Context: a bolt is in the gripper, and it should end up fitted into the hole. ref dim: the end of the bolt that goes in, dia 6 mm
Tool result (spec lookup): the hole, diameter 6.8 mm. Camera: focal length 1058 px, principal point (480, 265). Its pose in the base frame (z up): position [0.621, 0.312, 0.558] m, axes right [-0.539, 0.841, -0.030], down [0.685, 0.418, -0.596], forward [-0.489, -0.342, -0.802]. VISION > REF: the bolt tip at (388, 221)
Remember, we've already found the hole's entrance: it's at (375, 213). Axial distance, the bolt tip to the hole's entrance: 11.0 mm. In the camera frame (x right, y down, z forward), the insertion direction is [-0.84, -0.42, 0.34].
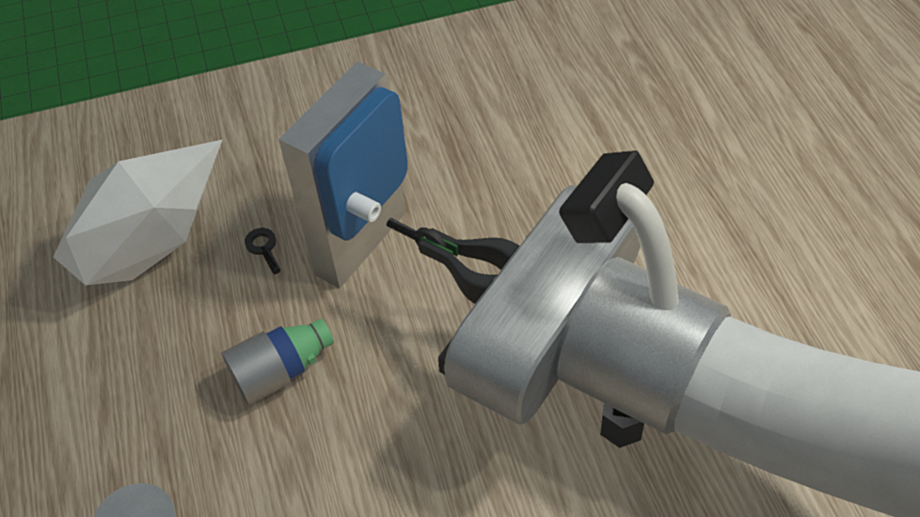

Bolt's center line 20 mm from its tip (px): (417, 236)
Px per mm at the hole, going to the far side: 0.8
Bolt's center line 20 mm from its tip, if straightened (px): (416, 235)
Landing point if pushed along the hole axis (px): (373, 214)
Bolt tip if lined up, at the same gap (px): (390, 220)
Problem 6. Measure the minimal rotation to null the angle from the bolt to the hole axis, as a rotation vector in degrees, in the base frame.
[2, 0, -1]
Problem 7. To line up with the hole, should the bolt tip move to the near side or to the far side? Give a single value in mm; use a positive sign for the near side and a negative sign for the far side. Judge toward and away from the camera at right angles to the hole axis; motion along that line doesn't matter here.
-1
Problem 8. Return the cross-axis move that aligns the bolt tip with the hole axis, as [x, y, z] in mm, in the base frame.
[-1.4, 0.0, -0.2]
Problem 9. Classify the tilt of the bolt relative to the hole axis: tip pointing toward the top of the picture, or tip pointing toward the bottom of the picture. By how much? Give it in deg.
0°
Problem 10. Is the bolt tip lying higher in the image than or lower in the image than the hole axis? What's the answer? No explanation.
Lower
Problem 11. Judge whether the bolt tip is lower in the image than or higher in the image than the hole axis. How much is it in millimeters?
Lower, 1 mm
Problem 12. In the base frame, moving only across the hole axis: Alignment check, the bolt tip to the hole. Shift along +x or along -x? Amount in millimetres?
-x, 1 mm
